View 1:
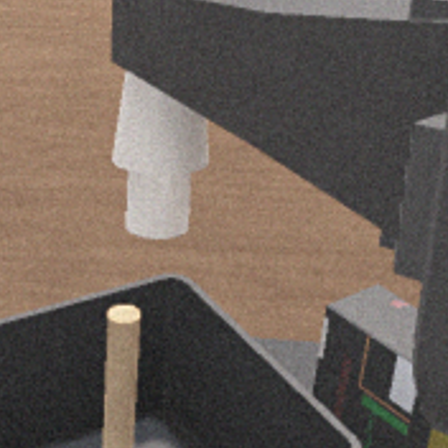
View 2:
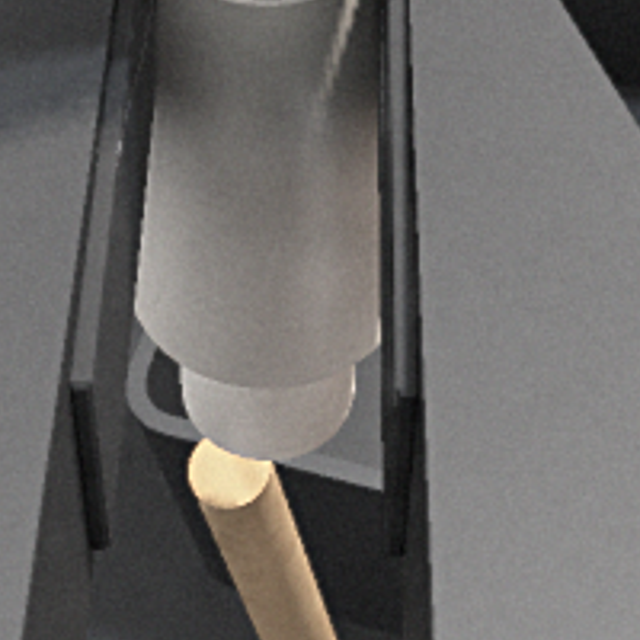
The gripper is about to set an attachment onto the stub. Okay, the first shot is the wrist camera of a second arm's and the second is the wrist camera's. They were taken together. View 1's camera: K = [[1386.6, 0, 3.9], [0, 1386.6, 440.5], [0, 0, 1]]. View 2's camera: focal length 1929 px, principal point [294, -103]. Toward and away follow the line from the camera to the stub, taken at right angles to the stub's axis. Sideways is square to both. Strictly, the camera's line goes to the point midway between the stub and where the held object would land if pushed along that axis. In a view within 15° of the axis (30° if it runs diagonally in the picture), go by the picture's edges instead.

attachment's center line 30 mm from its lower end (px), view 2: [267, 68]
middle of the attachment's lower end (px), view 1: [156, 229]
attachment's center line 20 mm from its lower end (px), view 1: [162, 117]
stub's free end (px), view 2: [229, 467]
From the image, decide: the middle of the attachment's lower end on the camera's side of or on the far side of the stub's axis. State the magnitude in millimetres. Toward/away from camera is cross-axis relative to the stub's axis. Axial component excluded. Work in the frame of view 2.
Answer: camera's side, 3.7 mm
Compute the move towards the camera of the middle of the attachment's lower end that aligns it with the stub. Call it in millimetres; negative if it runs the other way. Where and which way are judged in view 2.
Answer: -3.7
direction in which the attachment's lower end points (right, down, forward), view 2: [-0.01, 0.74, 0.67]
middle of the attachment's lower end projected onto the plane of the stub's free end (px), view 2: [303, 491]
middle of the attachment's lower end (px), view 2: [268, 387]
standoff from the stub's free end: 16.7 mm
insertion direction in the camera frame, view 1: [0.02, 0.77, 0.64]
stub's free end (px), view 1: [124, 314]
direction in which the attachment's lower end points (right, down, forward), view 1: [0.00, 0.88, 0.47]
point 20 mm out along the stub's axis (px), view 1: [128, 219]
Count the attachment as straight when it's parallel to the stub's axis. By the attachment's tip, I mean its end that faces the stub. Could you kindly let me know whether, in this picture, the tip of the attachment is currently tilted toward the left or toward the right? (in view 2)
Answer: The tip is tilted toward the left.
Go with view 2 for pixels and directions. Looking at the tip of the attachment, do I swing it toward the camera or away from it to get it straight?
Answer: Away
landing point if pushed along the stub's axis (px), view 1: [152, 307]
